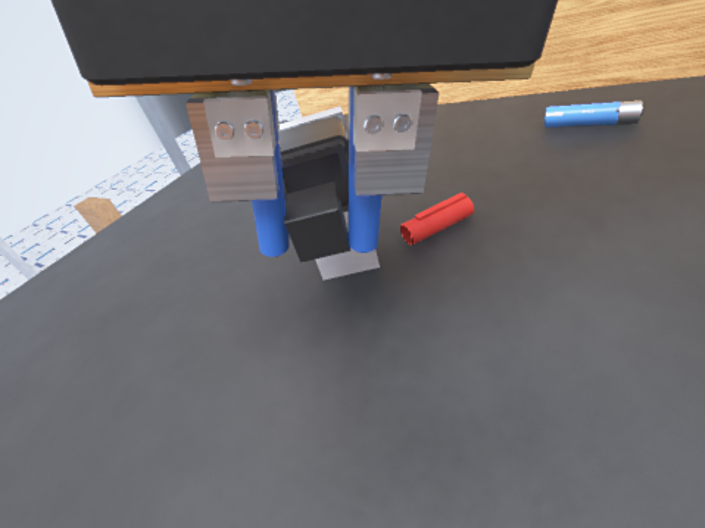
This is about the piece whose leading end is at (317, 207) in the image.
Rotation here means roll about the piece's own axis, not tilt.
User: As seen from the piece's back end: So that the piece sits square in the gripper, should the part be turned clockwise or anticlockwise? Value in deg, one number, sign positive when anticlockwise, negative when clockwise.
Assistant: -14

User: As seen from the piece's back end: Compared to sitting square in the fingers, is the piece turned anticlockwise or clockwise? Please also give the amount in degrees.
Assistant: 14 degrees anticlockwise

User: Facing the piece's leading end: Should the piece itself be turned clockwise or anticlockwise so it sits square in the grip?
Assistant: anticlockwise
